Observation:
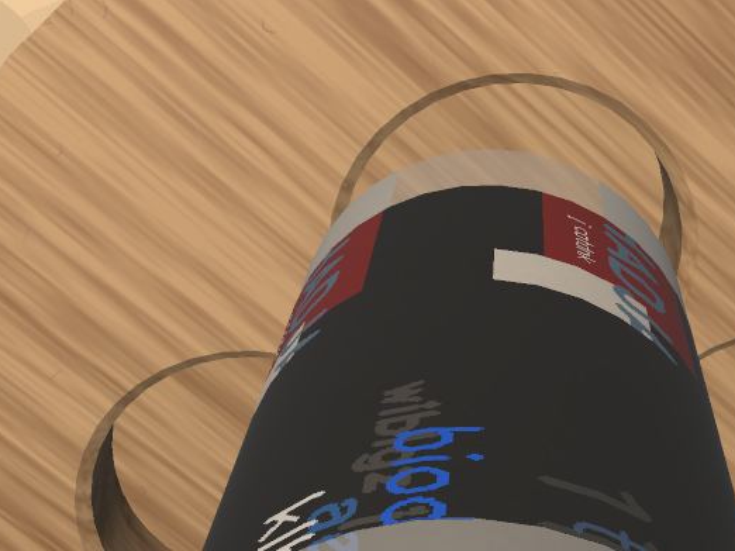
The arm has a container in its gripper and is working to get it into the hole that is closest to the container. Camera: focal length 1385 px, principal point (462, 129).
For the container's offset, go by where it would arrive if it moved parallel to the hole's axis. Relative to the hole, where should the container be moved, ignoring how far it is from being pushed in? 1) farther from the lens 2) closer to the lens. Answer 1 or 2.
1
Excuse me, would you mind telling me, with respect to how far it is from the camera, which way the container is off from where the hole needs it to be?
Too near the camera
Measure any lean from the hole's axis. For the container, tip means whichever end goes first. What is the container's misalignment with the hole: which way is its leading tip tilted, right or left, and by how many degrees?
Right, 4 degrees
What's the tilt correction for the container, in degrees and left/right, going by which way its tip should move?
4° left
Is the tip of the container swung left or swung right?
It's swung right.
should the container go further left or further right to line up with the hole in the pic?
further right
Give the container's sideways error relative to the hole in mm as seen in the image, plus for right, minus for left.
-4.4 mm
